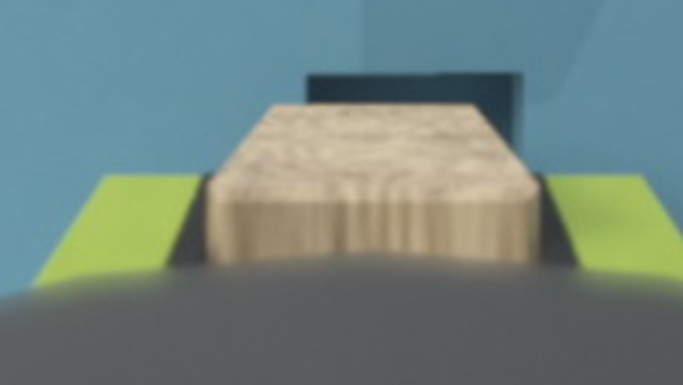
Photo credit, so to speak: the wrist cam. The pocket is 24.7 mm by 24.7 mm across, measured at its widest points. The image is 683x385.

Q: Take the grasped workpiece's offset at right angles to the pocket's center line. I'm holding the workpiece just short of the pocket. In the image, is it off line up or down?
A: down
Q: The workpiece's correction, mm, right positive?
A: 5 mm
